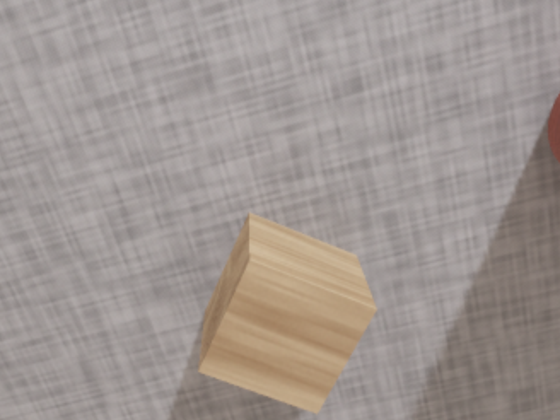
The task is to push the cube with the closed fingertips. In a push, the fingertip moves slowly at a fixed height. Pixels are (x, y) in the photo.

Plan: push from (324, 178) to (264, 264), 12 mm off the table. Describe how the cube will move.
It slides, and turns counterclockwise by about 25° (seen from above).
